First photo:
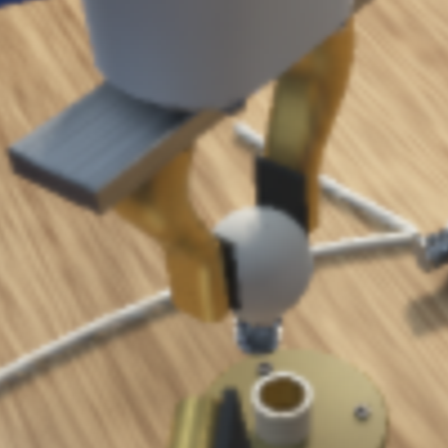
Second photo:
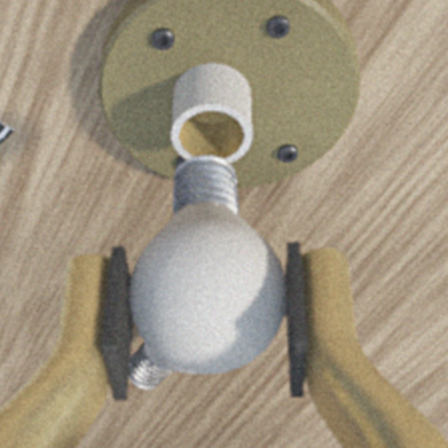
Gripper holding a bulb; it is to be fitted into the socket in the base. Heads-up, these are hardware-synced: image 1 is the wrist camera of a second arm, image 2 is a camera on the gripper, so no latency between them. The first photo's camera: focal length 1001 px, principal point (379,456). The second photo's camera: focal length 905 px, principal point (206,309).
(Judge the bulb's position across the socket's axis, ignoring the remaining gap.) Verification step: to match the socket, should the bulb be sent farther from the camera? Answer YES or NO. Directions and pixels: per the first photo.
NO
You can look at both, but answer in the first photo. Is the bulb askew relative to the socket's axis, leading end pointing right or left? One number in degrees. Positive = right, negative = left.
-3
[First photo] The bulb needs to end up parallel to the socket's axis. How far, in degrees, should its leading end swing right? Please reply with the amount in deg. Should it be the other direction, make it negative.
3
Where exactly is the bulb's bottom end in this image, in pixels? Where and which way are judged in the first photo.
(258,341)
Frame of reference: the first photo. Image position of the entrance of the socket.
(282,394)
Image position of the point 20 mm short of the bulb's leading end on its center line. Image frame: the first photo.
(258,285)
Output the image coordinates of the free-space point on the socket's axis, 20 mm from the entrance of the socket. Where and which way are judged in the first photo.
(280,345)
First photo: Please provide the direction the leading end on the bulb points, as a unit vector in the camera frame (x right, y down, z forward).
[-0.10, 0.60, 0.79]
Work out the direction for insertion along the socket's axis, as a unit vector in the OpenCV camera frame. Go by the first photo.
[-0.05, 0.60, 0.80]
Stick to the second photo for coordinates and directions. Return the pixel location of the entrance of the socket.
(211,136)
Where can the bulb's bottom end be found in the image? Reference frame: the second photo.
(204,176)
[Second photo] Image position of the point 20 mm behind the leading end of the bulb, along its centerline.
(207,260)
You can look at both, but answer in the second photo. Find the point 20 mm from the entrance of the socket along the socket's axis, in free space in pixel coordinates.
(211,206)
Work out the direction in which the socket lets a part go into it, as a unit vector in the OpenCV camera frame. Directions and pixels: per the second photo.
[0.01, -0.79, 0.62]
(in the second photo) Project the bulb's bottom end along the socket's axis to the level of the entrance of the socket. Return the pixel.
(205,112)
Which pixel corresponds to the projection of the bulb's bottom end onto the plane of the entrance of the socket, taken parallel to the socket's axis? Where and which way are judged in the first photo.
(261,387)
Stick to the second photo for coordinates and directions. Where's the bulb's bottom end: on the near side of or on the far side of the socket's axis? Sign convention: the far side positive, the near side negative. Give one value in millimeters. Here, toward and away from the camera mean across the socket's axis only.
-6.2
